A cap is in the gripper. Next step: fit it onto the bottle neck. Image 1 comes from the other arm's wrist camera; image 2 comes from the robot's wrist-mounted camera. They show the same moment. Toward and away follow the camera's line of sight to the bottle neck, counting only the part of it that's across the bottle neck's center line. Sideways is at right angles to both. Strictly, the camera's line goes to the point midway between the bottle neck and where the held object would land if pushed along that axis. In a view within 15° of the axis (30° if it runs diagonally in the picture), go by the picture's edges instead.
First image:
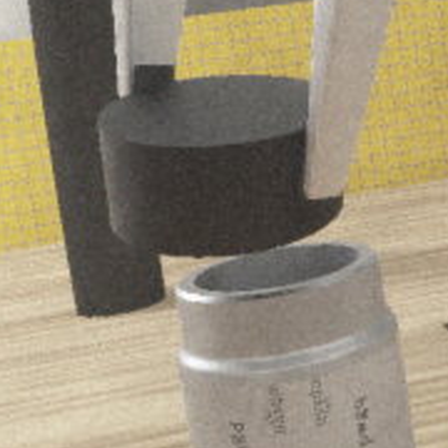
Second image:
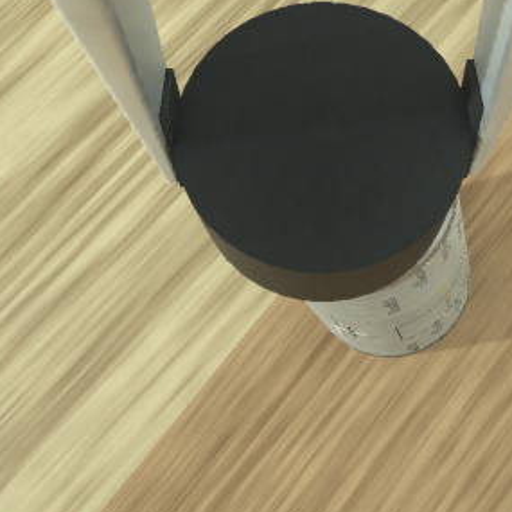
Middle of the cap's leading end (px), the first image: (229, 208)
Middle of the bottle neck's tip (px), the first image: (277, 266)
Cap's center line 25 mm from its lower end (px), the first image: (221, 115)
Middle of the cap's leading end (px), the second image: (323, 176)
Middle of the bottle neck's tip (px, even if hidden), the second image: (337, 161)
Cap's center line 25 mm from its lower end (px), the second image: (322, 132)
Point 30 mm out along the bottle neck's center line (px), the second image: (310, 102)
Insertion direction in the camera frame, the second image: [0.22, 0.45, 0.87]
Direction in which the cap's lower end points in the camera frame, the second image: [0.00, 0.37, 0.93]
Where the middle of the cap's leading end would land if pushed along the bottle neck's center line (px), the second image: (340, 209)
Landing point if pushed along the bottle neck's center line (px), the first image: (241, 281)
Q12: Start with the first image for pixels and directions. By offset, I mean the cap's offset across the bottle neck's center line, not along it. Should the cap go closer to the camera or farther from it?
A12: Farther
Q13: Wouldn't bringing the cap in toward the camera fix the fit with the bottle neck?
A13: No
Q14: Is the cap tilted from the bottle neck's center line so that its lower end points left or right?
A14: Left
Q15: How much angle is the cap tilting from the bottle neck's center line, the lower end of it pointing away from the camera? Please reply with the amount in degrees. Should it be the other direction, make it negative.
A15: 13
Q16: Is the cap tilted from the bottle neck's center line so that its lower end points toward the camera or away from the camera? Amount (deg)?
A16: Away, 13°
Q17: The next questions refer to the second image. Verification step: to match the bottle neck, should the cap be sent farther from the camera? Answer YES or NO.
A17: YES
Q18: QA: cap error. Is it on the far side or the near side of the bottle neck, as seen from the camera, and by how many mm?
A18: Near side, 13 mm
